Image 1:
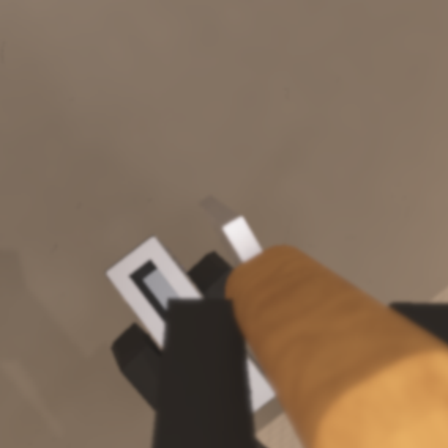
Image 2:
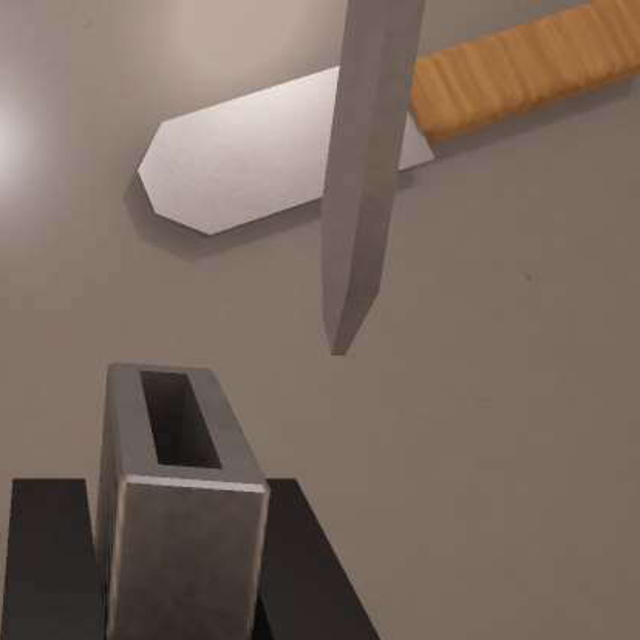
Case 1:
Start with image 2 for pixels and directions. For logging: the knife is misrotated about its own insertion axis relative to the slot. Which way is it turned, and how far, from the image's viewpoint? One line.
clockwise 7 degrees
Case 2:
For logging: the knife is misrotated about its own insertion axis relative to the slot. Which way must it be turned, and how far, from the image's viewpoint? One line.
counterclockwise 7 degrees
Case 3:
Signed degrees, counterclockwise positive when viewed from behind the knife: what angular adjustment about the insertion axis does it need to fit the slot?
+7
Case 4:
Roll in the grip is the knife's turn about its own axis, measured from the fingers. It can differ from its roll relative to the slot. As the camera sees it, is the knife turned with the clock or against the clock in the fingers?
against
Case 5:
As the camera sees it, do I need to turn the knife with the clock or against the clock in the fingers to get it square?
with
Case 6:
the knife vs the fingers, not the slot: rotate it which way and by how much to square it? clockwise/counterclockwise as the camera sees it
clockwise, 32°
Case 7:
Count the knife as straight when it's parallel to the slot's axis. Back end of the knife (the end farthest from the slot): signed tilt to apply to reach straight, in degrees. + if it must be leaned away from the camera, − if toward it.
9°
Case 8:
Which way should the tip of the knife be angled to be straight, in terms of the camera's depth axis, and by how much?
Toward the camera, 9°
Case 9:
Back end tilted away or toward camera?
toward
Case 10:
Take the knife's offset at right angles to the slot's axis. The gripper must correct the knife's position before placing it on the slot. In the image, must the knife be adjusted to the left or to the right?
To the left
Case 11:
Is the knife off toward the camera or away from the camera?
away from the camera
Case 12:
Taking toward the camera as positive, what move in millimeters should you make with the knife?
6.0 mm
